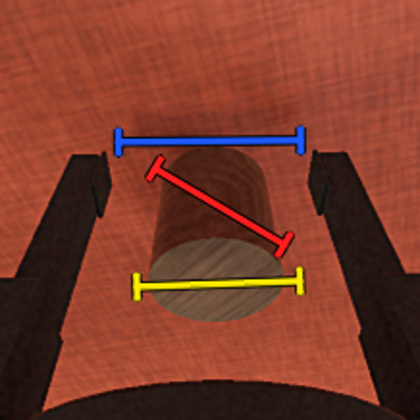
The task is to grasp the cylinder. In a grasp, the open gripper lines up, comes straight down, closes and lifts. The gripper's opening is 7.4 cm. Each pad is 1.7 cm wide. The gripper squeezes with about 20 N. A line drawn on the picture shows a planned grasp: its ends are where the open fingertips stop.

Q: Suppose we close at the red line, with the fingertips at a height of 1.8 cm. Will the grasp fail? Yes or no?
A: No
